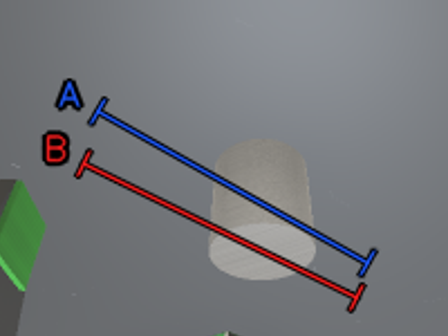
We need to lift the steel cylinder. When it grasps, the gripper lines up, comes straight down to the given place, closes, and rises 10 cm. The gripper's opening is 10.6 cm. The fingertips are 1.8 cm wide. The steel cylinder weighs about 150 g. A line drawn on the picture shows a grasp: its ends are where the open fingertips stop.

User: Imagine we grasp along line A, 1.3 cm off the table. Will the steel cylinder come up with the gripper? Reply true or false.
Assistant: true
